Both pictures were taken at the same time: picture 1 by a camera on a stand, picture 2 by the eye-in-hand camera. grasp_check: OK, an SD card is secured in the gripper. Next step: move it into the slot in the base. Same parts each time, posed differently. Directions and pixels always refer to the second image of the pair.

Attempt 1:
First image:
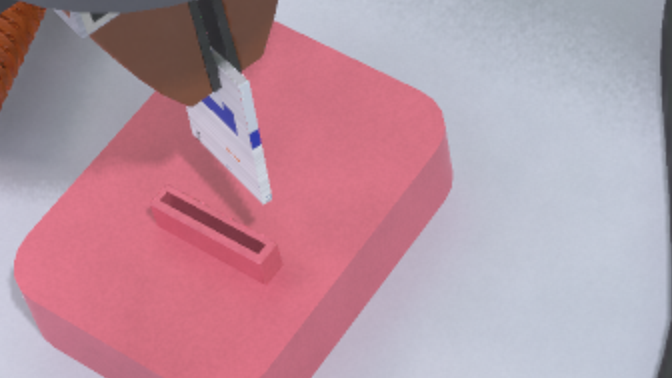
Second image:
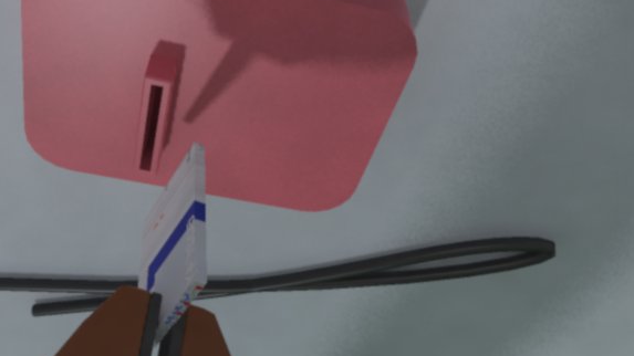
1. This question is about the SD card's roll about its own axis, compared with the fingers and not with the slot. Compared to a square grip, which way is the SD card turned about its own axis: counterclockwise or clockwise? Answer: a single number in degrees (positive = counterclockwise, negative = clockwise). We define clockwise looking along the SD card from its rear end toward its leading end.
-2
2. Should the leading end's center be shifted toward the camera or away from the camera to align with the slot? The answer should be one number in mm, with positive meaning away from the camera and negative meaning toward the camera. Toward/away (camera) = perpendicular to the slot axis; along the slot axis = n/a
-2.0
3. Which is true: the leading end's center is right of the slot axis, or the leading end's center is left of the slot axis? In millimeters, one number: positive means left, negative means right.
-6.8
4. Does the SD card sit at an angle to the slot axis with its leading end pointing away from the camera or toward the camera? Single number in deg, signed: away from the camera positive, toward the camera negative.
+3
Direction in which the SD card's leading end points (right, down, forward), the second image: [-0.11, -0.63, 0.77]
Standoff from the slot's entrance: 11.9 mm

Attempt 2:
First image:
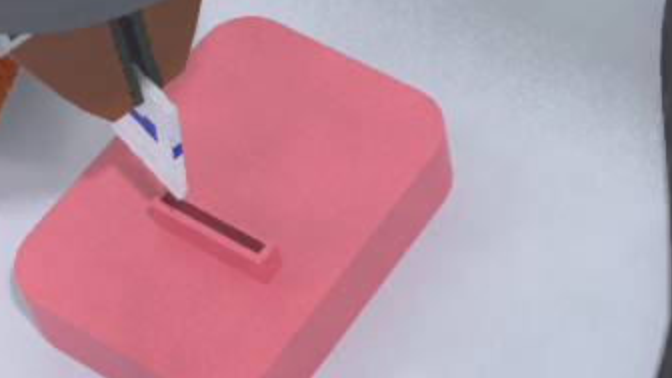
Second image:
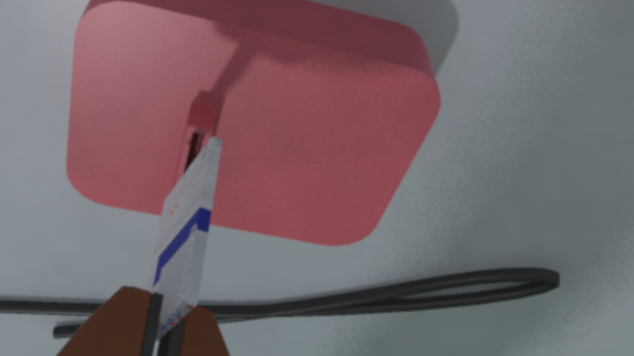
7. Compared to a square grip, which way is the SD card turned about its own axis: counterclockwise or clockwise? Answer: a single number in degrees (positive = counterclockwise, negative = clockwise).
0
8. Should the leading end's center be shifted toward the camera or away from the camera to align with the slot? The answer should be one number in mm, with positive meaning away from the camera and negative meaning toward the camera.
+13.5
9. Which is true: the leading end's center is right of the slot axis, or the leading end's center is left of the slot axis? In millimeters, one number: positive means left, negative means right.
-0.5
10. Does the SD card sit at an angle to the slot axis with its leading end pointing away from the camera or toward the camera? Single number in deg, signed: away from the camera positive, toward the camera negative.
-9
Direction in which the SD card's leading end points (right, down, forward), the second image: [0.05, -0.75, 0.66]
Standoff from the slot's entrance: 12.8 mm

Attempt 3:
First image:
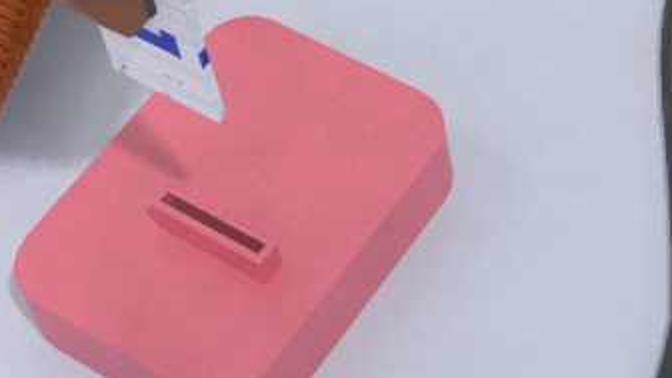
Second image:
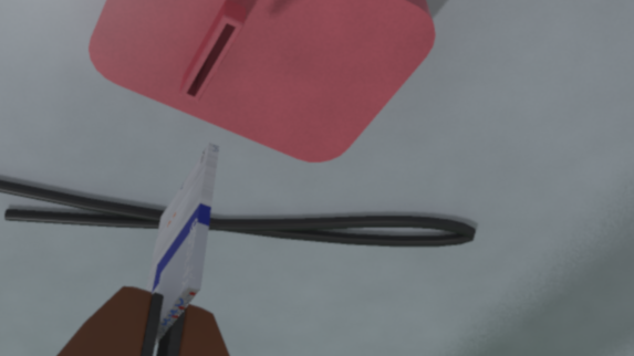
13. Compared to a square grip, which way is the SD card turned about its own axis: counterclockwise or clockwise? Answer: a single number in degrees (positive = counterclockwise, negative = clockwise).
0
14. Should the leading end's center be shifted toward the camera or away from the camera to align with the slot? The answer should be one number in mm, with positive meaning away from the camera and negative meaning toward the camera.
0.0
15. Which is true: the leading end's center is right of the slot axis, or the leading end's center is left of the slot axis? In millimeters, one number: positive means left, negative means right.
0.0
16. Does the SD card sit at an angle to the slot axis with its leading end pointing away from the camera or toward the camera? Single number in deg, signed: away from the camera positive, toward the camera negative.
0
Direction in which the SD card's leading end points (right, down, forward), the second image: [0.01, -0.65, 0.76]
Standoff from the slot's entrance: 42.0 mm

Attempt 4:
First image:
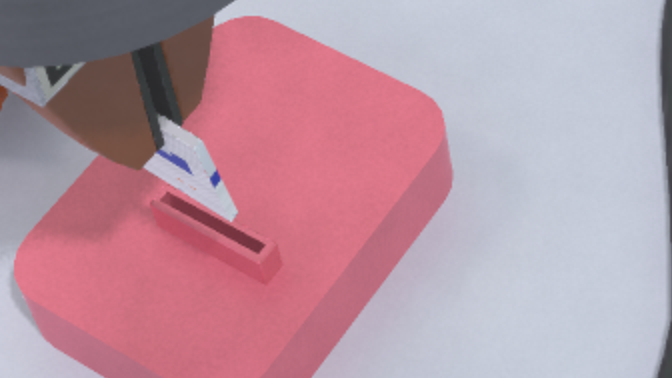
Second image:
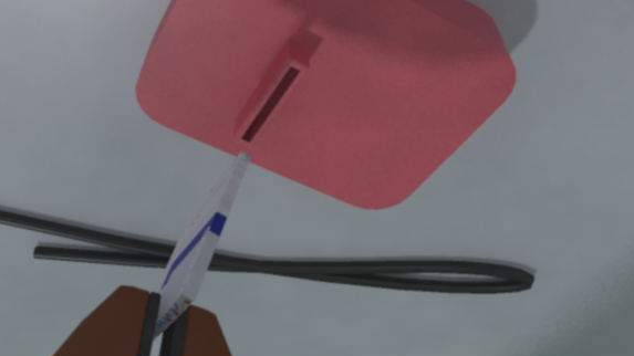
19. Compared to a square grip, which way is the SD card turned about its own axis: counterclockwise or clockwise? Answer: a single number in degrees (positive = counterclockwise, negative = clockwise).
-1
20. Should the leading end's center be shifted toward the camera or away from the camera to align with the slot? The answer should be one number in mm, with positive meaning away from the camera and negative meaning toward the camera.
-1.7
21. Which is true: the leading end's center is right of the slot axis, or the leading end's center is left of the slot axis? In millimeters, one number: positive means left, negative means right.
+8.5
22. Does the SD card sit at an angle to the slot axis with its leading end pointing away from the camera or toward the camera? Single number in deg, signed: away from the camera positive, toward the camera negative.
-2
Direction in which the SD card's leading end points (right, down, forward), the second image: [0.22, -0.63, 0.75]
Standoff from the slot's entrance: 25.5 mm

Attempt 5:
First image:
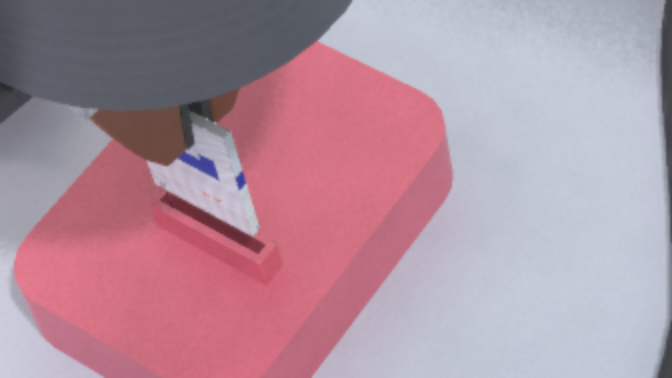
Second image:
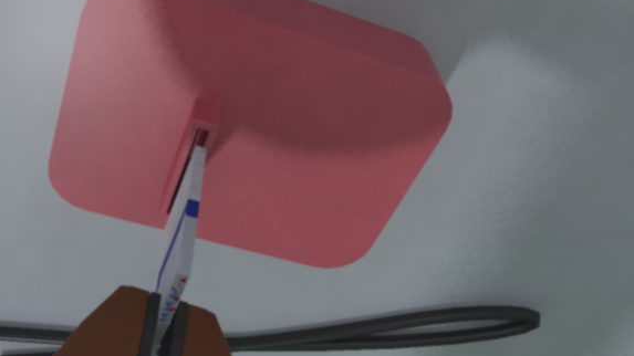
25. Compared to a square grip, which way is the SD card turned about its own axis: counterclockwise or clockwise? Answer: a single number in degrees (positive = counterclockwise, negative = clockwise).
+8
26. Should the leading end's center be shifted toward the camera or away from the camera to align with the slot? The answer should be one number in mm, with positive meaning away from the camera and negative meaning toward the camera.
0.0
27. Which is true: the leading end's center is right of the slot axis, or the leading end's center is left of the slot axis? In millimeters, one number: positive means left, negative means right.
0.0
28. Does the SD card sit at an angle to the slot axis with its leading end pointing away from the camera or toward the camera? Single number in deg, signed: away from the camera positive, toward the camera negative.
0
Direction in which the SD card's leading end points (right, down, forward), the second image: [-0.02, -0.57, 0.82]
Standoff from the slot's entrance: 5.4 mm
